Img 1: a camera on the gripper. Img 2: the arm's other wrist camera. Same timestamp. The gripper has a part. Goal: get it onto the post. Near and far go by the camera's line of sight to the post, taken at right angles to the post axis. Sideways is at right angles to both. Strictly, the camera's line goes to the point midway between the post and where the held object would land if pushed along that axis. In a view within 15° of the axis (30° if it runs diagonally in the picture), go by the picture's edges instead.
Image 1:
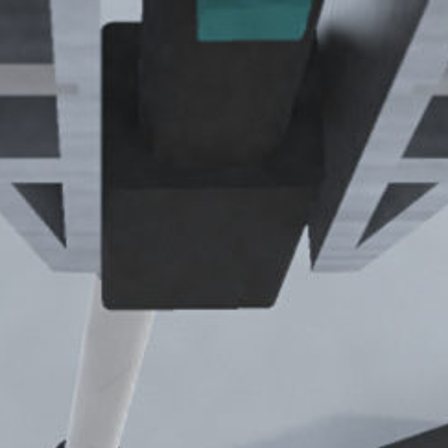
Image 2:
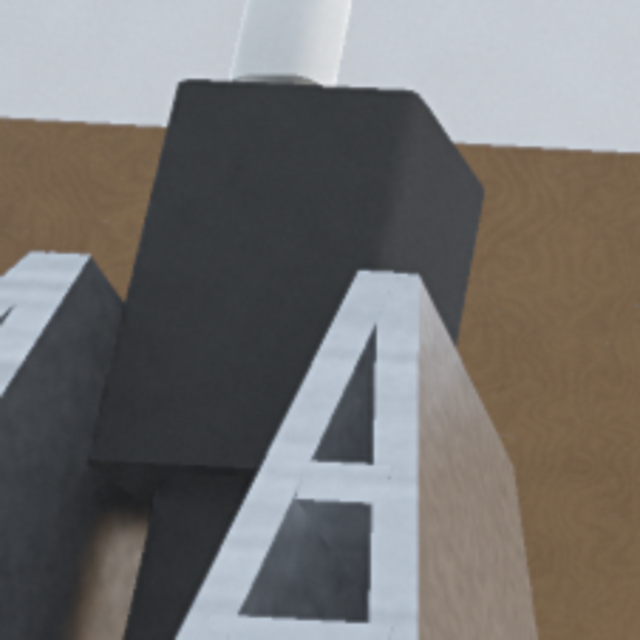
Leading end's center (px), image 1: [186, 242]
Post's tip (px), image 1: [130, 268]
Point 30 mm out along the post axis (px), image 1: [187, 8]
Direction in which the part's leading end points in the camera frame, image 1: [0.00, 0.23, 0.97]
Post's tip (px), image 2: [280, 94]
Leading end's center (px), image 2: [338, 135]
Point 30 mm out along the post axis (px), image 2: [180, 576]
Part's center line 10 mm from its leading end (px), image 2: [304, 299]
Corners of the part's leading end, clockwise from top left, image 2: [172, 74], [420, 87], [490, 190], [265, 179]
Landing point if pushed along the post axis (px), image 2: [347, 87]
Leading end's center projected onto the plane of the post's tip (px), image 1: [180, 264]
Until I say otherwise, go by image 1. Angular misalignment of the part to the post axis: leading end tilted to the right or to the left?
Right
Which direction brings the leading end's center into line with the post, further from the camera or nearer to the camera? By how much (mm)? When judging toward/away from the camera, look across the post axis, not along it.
1 mm nearer
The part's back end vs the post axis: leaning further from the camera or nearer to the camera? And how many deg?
9° nearer
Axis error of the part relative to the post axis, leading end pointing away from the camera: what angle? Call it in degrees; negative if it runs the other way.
9
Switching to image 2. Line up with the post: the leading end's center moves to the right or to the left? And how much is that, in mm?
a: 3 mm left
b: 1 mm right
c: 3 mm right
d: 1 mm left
a
